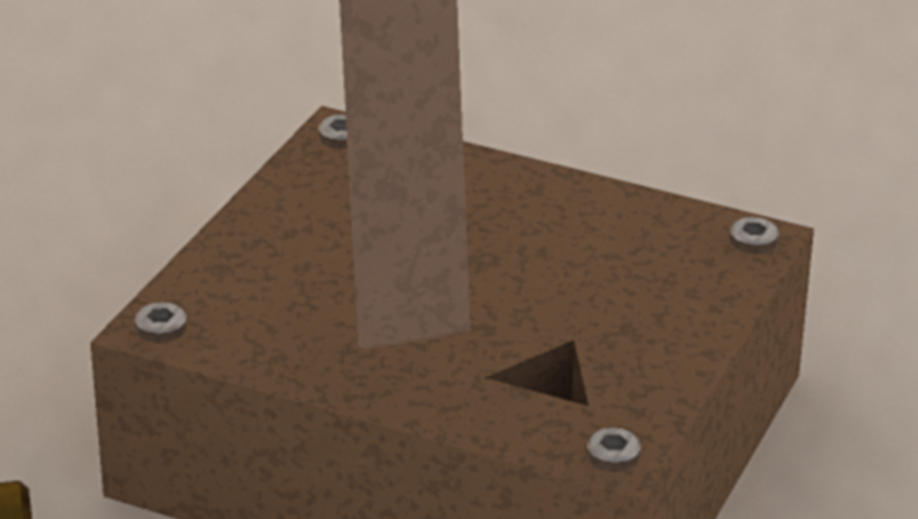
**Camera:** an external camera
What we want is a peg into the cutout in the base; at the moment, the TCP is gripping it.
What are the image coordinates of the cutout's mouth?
[549, 374]

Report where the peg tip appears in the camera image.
[406, 331]

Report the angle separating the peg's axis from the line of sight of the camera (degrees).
66 deg

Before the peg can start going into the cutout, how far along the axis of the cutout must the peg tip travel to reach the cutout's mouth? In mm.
10.6 mm

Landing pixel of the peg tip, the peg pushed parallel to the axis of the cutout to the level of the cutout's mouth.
[406, 413]

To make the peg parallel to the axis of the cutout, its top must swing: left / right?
right

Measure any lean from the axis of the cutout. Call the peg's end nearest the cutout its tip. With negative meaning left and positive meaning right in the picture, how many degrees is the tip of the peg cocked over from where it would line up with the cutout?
3°

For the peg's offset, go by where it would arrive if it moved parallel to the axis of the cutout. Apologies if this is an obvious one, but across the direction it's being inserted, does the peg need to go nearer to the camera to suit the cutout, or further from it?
further

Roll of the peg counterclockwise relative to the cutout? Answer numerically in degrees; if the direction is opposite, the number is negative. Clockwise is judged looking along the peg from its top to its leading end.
41

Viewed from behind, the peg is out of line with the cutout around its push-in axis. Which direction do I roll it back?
Clockwise

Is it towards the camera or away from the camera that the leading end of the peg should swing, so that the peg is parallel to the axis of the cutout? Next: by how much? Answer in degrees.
away, 12 deg

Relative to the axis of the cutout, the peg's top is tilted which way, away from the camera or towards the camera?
away
